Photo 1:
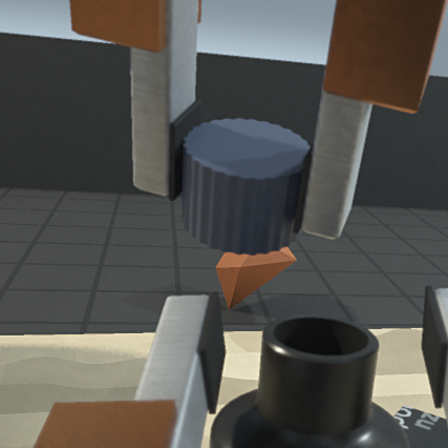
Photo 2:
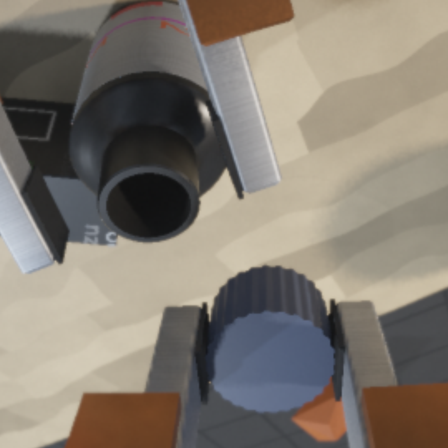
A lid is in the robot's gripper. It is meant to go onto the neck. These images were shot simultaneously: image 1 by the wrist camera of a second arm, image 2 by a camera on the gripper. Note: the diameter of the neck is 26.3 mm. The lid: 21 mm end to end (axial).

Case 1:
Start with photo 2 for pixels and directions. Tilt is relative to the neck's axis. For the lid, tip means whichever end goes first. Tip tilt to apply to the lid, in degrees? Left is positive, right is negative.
+7°

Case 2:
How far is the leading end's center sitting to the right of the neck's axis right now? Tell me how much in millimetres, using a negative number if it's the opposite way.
28.4

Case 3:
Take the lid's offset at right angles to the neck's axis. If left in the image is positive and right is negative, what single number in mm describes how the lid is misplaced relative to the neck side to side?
-28.4 mm

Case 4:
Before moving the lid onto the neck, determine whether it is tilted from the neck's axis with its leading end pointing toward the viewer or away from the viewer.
away

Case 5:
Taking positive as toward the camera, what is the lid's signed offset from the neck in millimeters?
-28.1 mm
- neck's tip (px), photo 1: (321,335)
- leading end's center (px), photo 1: (242,220)
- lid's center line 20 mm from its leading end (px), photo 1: (248,150)
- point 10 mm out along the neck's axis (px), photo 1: (325,293)
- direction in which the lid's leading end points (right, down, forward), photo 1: [-0.14, 0.78, 0.61]
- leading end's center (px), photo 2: (268,315)
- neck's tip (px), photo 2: (148,206)
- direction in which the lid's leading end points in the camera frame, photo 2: [-0.01, -0.54, 0.84]
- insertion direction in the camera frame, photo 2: [-0.13, -0.76, 0.63]
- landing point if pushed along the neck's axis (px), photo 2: (261,271)
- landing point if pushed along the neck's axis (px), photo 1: (238,279)
